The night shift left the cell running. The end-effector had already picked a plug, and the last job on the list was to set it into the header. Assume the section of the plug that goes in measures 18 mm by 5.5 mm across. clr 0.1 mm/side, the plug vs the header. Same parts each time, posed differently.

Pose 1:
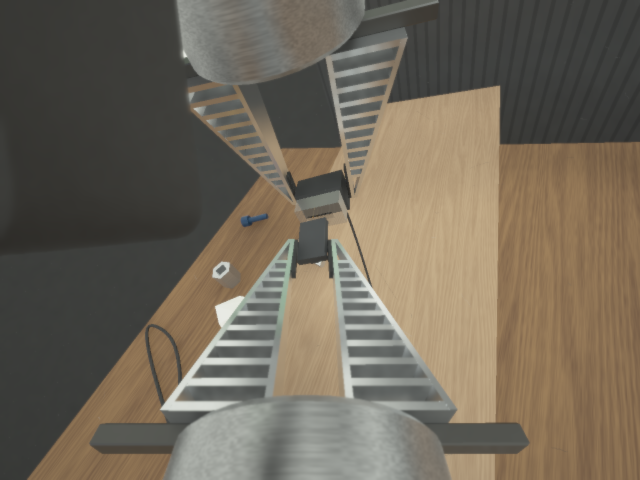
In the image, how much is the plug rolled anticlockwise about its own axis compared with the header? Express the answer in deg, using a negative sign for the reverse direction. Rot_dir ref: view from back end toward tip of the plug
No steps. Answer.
2

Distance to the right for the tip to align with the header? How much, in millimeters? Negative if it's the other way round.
4.0
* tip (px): (314,222)
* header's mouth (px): (320,217)
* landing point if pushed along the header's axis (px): (315,210)
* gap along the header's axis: 11.1 mm

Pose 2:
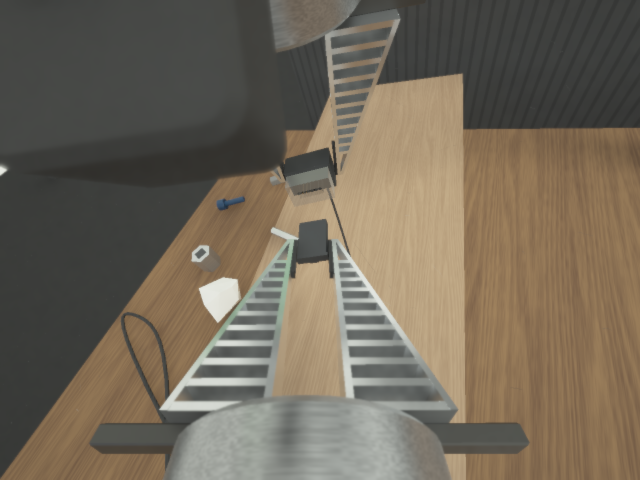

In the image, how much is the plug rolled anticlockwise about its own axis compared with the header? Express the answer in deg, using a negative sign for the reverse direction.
-1

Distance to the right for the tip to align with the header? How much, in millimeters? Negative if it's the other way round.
-2.4
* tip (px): (313,223)
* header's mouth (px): (310,193)
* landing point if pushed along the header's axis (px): (313,191)
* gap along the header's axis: 30.4 mm

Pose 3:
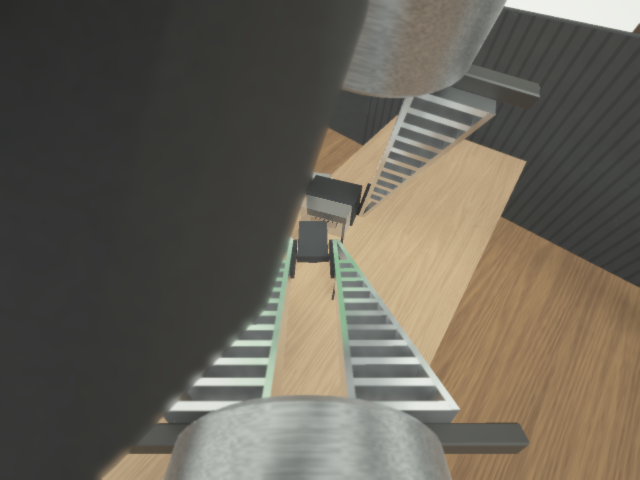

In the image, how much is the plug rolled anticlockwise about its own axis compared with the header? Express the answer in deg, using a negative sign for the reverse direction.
0

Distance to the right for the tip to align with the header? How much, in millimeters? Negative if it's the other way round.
5.3
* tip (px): (313,223)
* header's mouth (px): (322,222)
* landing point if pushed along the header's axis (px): (316,217)
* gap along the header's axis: 5.8 mm

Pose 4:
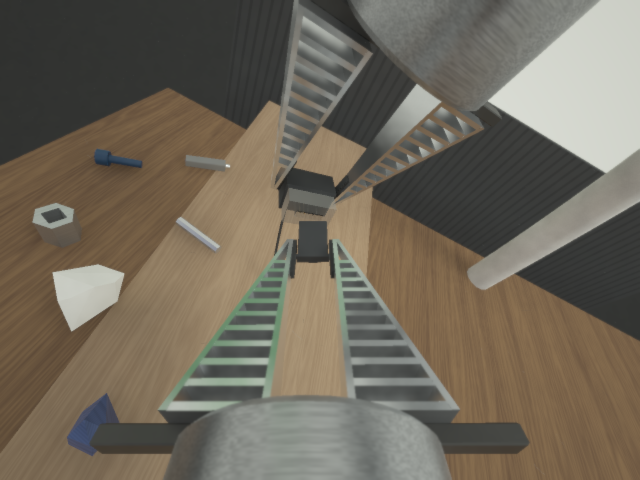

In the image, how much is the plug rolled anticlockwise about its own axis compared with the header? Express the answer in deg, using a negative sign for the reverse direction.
20

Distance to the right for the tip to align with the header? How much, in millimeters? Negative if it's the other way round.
-2.1
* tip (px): (313,223)
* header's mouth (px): (308,215)
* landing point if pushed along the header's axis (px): (312,217)
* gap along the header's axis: 5.6 mm

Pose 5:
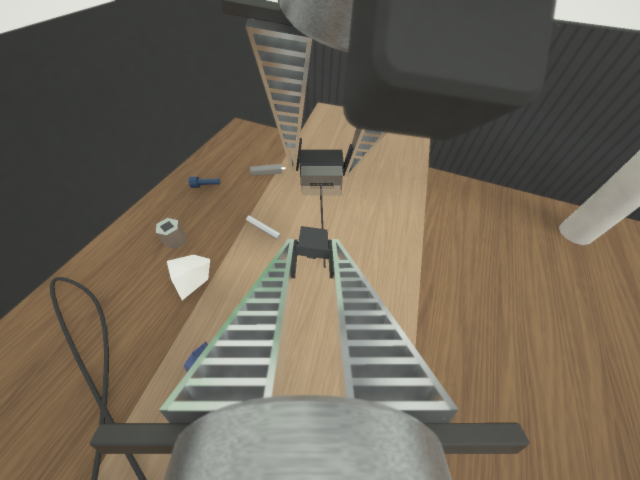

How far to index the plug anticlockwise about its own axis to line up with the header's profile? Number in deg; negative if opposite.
8

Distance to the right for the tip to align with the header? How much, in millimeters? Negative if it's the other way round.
5.9
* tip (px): (313,231)
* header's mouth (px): (321,185)
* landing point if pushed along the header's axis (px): (314,185)
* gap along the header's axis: 48.1 mm

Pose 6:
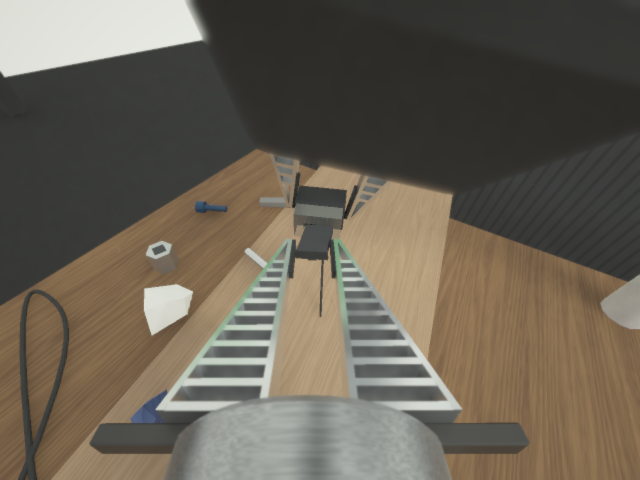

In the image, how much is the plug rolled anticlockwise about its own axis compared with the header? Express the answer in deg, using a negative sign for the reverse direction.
7

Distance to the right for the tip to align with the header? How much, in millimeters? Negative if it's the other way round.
-1.8
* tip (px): (319,228)
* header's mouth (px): (316,228)
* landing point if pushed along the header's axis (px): (320,226)
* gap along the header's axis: 2.2 mm

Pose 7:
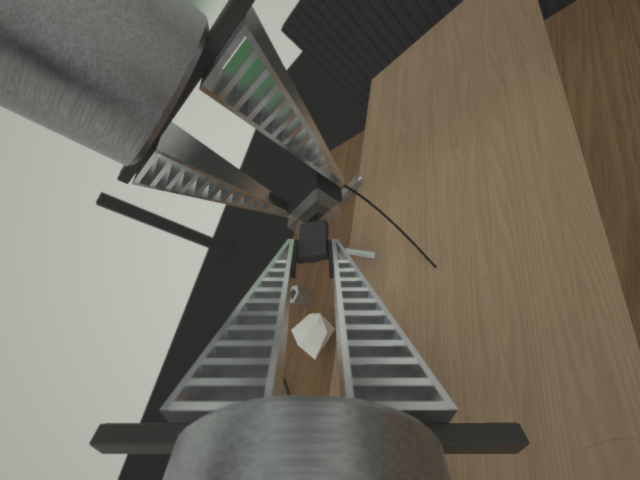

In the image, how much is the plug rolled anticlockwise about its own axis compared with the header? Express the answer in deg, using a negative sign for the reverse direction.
-33

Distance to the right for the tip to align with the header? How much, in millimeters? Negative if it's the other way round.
-1.0
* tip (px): (314,224)
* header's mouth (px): (312,221)
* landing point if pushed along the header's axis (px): (314,220)
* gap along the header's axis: 3.7 mm

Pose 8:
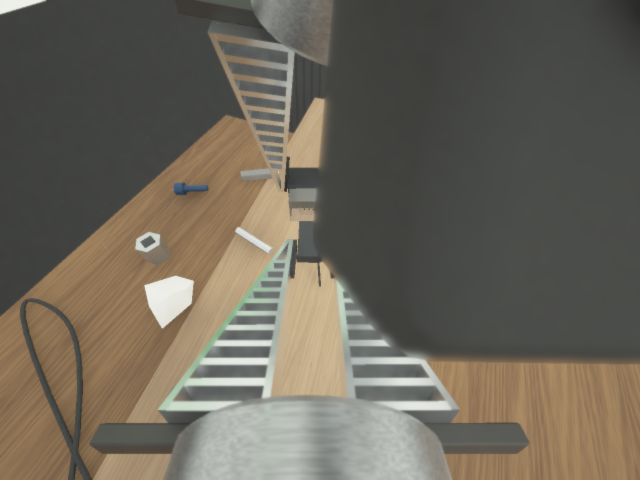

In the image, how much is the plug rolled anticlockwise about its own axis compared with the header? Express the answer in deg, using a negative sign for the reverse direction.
0

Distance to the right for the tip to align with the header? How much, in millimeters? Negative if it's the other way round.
0.0
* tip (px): (313,223)
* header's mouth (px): (313,211)
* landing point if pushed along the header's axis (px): (313,211)
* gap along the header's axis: 10.6 mm
